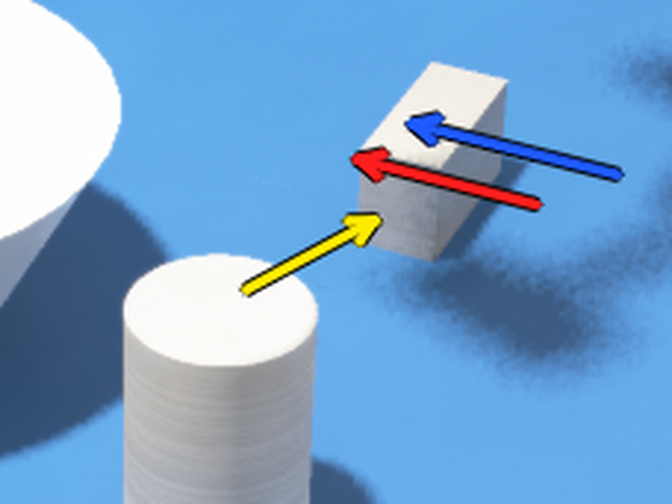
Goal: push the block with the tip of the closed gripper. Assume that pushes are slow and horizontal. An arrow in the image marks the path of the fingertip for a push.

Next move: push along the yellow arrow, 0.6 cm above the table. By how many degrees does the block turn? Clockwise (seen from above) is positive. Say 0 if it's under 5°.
0
